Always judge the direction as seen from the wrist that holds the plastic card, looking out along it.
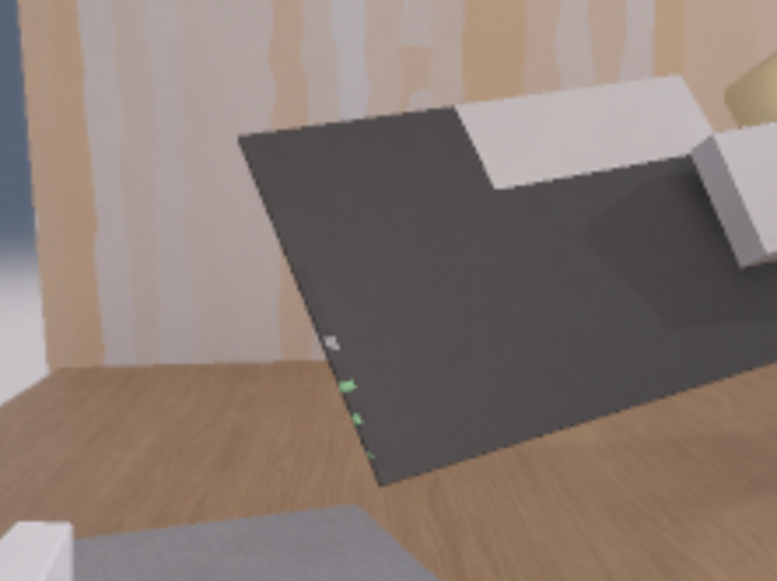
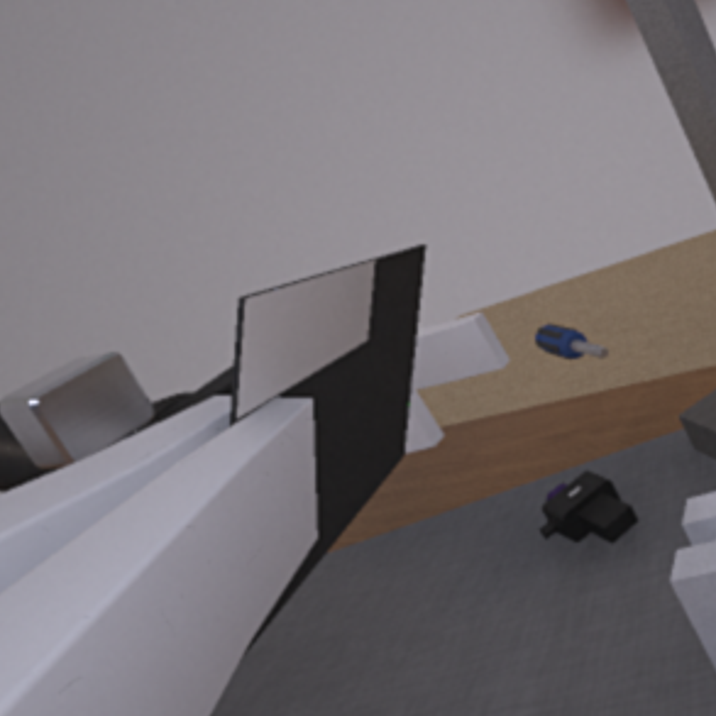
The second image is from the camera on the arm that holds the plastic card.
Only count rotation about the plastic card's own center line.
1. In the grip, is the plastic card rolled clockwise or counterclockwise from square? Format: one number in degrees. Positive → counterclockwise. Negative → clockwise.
-6.1
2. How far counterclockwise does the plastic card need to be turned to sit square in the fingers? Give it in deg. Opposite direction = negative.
6.1
